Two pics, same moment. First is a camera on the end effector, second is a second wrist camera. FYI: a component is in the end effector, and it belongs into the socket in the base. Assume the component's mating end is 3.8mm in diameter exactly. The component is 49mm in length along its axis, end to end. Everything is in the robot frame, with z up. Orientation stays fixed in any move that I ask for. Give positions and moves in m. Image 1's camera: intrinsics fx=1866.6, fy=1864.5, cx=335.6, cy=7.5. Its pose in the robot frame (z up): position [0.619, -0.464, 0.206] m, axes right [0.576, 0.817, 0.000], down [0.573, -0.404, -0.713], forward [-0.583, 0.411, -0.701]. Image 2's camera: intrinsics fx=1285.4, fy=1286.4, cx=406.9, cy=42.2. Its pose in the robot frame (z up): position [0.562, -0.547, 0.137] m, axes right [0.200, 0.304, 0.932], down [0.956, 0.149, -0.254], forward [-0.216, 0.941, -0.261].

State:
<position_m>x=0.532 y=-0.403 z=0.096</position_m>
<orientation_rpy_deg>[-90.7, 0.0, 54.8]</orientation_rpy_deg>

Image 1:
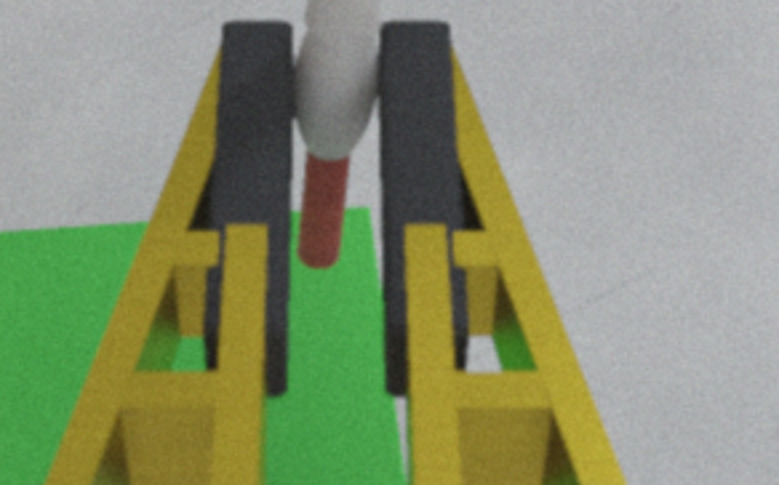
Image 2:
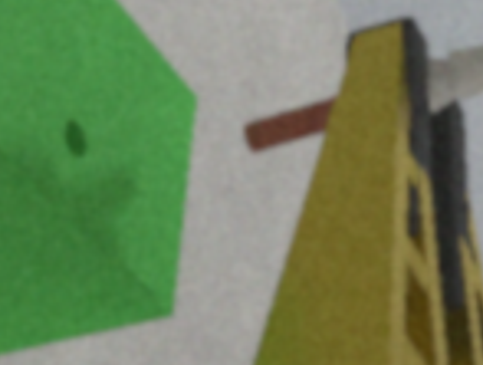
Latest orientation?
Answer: [-90.7, 0.0, 54.8]
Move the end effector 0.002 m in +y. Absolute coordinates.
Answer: x=0.532 y=-0.401 z=0.096
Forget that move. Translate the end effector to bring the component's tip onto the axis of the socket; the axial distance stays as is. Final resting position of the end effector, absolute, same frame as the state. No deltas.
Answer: x=0.531 y=-0.423 z=0.096
